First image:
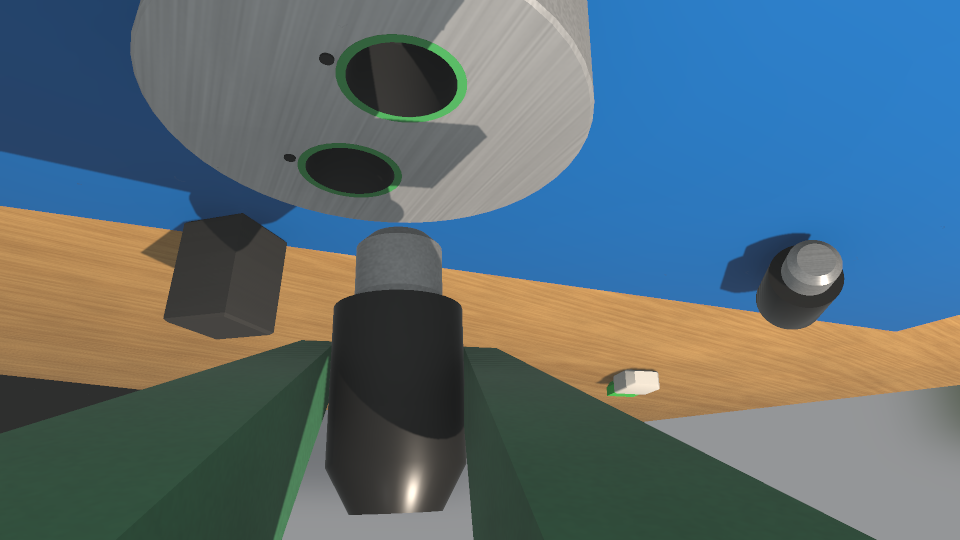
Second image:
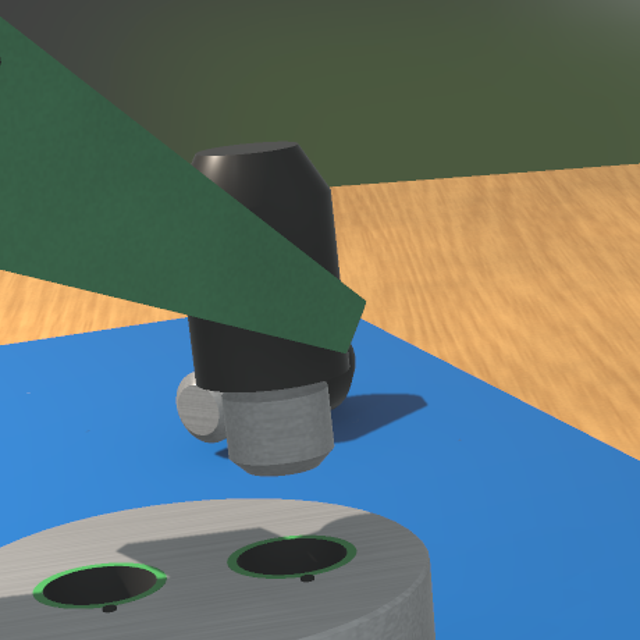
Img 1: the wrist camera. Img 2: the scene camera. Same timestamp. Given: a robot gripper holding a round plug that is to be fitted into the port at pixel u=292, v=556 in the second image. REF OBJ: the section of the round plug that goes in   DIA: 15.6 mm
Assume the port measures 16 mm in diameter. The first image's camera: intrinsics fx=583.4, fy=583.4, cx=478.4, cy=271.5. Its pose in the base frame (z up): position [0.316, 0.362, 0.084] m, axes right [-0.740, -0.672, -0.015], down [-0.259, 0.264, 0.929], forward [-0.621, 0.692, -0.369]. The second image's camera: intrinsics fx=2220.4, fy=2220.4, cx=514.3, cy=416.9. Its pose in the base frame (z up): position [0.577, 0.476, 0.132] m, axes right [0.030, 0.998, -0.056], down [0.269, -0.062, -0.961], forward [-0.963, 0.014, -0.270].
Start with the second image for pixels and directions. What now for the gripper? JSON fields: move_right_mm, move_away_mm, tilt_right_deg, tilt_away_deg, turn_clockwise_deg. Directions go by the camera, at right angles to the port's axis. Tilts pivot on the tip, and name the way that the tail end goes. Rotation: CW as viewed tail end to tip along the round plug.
{"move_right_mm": 0.1, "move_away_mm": -11.0, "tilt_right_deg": 1, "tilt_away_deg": -3, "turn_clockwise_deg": 0}
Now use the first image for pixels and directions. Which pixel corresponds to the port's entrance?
(350, 172)
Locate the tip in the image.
(399, 239)
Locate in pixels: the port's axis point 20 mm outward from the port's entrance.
(339, 274)
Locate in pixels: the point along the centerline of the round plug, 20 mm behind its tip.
(398, 343)
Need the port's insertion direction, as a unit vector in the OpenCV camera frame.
[0.01, -0.93, 0.37]
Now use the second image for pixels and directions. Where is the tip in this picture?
(283, 466)
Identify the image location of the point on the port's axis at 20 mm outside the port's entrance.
(280, 423)
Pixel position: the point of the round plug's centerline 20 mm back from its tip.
(268, 334)
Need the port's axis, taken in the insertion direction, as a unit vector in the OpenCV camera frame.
[0.06, 0.96, 0.27]
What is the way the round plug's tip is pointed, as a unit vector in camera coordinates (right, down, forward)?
[0.09, 0.97, 0.23]
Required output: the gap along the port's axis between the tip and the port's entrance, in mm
10.4
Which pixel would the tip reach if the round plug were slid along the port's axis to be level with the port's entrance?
(289, 532)
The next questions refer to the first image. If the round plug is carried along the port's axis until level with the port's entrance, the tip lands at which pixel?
(403, 190)
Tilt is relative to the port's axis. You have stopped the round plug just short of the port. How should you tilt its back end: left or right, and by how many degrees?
Left, 3°
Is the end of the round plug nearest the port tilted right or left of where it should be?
left
